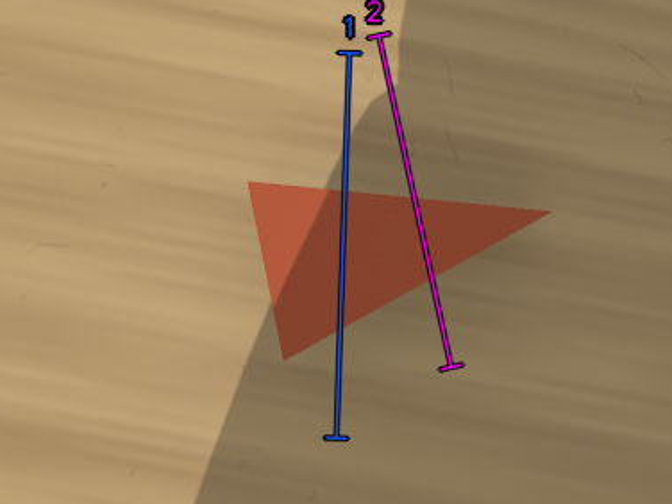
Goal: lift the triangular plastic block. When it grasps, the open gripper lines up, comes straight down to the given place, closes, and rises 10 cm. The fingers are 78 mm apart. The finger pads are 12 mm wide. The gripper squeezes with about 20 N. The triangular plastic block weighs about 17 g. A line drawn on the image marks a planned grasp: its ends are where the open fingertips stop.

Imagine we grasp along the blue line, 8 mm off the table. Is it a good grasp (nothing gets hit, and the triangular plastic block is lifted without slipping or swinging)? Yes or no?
Yes
